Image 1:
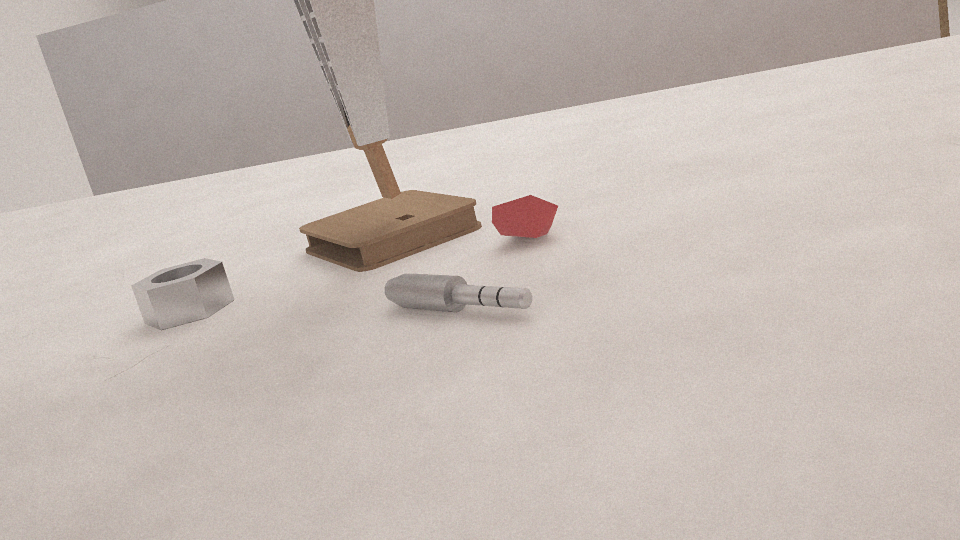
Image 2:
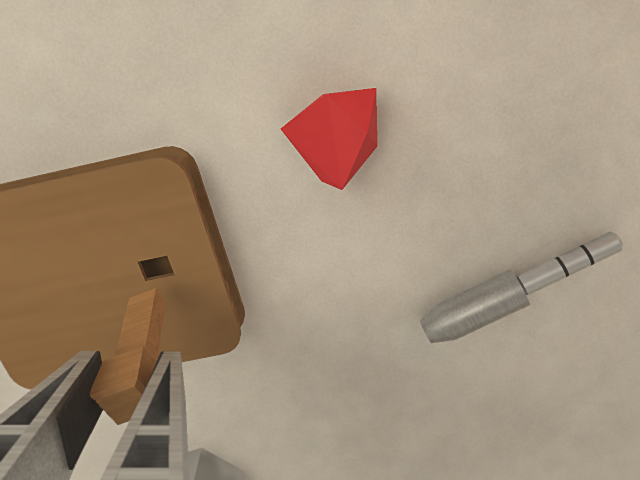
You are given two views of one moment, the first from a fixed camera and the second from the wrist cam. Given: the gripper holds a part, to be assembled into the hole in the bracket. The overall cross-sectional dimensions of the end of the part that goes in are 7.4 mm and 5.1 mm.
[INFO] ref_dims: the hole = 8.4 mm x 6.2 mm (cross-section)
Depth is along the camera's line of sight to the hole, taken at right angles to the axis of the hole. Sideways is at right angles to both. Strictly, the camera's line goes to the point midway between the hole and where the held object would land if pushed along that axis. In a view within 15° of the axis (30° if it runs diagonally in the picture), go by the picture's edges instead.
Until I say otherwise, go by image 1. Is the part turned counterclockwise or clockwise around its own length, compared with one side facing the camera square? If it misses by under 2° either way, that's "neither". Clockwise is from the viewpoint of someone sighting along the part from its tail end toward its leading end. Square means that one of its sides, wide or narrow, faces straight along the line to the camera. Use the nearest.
Counterclockwise
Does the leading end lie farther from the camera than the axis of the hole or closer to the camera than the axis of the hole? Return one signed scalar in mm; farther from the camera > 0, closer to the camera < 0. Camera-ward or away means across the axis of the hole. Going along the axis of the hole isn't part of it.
-1.0
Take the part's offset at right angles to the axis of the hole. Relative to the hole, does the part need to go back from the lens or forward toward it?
Back from the lens, 1.0 mm.
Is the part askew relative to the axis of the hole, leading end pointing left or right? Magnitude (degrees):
6.4° right
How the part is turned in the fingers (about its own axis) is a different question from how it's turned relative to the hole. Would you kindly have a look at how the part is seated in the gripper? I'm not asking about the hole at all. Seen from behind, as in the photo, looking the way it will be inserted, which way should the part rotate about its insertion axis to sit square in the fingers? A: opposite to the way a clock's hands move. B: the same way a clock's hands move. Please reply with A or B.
B
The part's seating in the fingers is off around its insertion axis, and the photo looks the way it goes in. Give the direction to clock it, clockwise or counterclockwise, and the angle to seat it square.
clockwise, 20.5°
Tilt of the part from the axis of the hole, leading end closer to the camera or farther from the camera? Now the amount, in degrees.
9.2° farther
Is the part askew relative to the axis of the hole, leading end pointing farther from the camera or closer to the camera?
Farther
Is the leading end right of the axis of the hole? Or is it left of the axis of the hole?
Left
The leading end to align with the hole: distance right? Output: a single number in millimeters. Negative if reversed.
3.2
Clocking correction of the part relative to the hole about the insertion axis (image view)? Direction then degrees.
CW 7.4 deg
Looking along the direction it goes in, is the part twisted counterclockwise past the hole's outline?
Yes.
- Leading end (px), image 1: (391,195)
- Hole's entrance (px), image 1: (405,217)
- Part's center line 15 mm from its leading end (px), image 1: (379,163)
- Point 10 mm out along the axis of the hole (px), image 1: (399,195)
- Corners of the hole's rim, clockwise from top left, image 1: (394,218), (407,214), (415,216), (403,220)
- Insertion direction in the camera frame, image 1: [0.22, 0.93, 0.29]
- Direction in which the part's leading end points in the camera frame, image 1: [0.31, 0.84, 0.44]
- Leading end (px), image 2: (147,299)
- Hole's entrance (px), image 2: (156,268)
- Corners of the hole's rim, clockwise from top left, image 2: (137,261), (167,255), (174,275), (145,281)
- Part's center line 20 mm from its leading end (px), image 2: (136,355)
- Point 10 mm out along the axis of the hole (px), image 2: (145,286)
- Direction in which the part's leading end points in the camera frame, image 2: [-0.15, -0.53, 0.83]
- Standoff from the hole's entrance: 11.0 mm
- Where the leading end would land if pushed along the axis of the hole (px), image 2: (159,279)
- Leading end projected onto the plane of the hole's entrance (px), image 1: (398,219)
